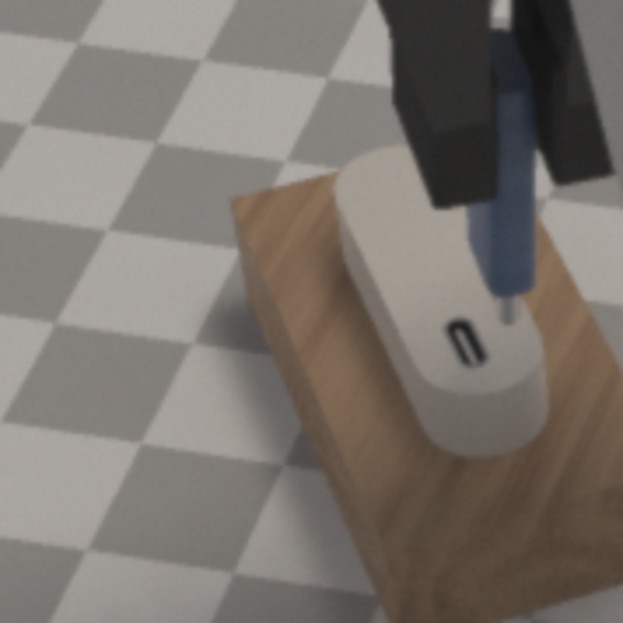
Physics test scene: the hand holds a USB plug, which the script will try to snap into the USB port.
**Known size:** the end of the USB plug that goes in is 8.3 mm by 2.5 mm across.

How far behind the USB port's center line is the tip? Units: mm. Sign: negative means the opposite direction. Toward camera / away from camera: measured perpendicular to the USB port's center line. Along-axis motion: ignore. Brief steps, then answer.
Tip at (501, 301), USB port at (466, 342)
Gap along the axis ≈ 13.9 mm
Pushed straight in, it lands at (510, 384)
Its miss has a component of 45.5 px toward the viewer
Scale that way ≈ 5.56 px/mm
Offset = 45.5 / 5.56 = 8.2 mm
=> -8.2

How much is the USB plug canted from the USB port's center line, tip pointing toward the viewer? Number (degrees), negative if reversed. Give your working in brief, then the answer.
Tip at (501, 301)
30 mm back along its center line: (499, 125)
If it were straight, that would be at (482, 107)
The difference has a component of 18.0 px toward the viewer
At about 5.63 px/mm, that's 18.0 / 5.63 = 3.2 mm
Its rear end leans asin(3.2 / 30) = 6° that way, so its tip points away from the viewer
=> -6

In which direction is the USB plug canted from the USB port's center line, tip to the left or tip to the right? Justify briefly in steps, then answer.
Tip at (501, 301)
30 mm back along its center line: (499, 125)
If it were straight, that would be at (482, 107)
The difference has a component of 15.6 px to the right
At about 8.91 px/mm, that's 15.6 / 8.91 = 1.8 mm
Its rear end leans asin(1.8 / 30) = 3° that way, so its tip points to the left
=> Left

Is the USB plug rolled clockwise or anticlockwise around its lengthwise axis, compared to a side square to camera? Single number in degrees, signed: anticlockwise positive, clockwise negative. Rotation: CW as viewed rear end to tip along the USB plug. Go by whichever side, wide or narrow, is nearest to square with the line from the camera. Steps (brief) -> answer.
Across its tip, its midline runs from (491, 303) to (511, 299)
Square to the camera, that would run from (491, 301) to (512, 301)
So it's rolled about 16° anticlockwise
=> 16

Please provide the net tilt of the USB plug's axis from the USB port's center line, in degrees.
7
